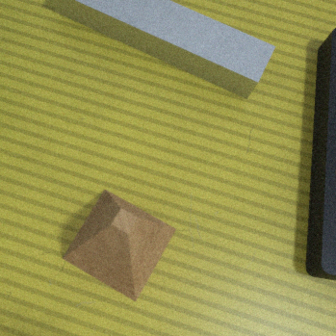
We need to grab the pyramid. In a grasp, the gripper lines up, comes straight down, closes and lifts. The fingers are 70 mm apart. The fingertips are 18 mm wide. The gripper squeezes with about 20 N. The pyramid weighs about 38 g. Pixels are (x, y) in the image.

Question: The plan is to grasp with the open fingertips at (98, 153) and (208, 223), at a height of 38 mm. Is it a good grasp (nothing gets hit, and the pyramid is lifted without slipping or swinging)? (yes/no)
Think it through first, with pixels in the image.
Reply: Way in: clear.
Between the pads: nothing. They close 7 mm to the side of it.
Answer: no
